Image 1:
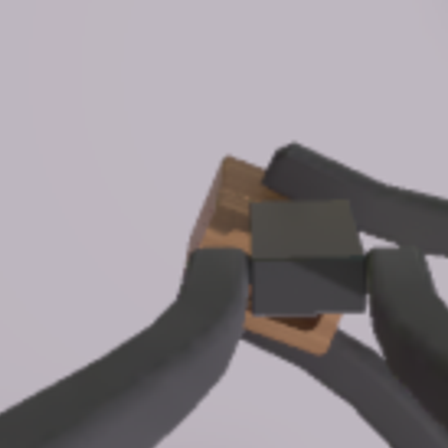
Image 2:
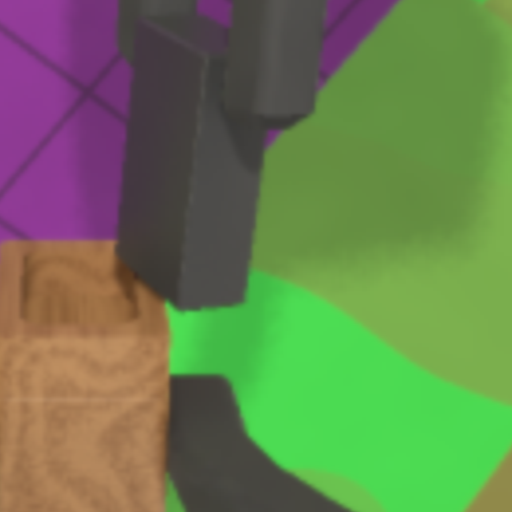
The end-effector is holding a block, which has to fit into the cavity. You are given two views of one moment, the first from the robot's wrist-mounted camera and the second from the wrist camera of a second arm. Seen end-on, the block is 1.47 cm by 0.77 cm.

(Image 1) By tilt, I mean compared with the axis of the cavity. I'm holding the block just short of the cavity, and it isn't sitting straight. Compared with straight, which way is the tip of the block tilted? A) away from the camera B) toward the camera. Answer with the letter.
A
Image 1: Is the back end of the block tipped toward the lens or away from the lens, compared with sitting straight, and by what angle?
Toward the lens, 4°
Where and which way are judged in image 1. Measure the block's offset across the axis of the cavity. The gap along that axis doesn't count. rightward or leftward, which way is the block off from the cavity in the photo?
rightward
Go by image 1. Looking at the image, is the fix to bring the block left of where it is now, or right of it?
The fix is to bring it left.
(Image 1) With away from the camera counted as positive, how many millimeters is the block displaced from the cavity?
-9.1 mm
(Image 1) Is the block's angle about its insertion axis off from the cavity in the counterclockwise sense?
Yes.
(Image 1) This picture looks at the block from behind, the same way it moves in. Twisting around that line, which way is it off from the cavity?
Counterclockwise.
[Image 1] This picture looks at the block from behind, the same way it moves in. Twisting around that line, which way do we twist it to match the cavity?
Clockwise.
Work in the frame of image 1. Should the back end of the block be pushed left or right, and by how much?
Left, 2°
